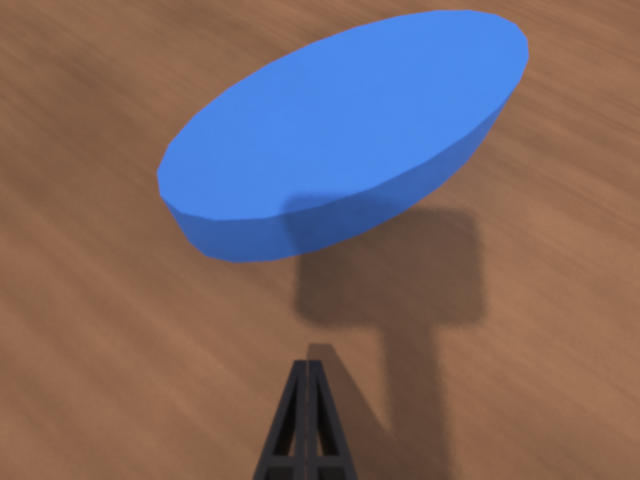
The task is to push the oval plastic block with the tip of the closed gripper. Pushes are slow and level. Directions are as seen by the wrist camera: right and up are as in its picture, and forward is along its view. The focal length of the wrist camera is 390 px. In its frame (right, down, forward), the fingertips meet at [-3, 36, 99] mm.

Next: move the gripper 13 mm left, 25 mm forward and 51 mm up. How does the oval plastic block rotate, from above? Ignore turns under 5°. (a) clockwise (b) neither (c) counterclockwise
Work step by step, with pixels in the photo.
The push goes from [307, 382] to [267, 191].
In the photo, it goes mostly up.
The center of mass is at [358, 128].
The push's line passes left of the center of mass.
Pushing up, left of the center of mass, turns it clockwise.
Answer: a

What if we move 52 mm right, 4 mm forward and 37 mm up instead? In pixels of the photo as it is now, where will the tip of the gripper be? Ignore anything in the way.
[504, 237]

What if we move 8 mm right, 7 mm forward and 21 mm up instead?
[336, 296]

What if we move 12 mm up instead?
[307, 333]

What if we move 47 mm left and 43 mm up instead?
[122, 211]

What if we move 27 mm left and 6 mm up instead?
[201, 358]
